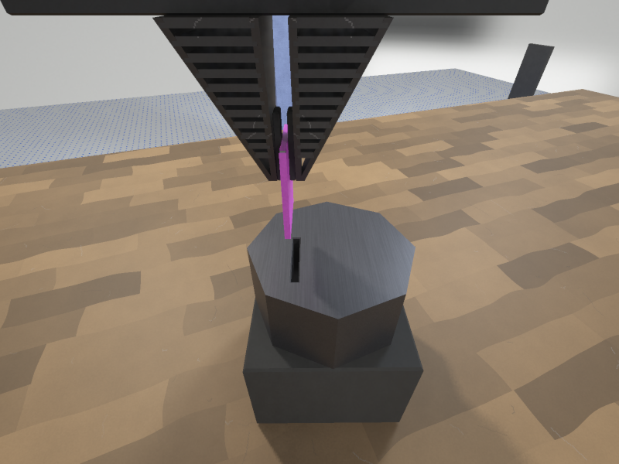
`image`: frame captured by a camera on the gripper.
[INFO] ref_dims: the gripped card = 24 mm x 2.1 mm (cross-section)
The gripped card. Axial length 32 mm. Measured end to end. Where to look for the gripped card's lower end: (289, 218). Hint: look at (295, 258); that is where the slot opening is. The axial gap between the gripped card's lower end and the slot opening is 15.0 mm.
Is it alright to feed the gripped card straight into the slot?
No. Move the gripped card 2 mm right and 6 mm to the near side. Then push it straight in.

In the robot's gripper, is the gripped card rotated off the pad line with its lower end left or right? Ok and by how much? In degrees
0.1° right
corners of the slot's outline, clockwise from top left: (293, 238), (299, 238), (298, 281), (290, 281)
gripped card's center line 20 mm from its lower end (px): (286, 171)
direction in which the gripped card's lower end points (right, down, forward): [0.00, 0.78, 0.62]
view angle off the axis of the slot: 46.5°
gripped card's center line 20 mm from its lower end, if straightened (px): (287, 171)
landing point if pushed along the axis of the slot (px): (291, 248)
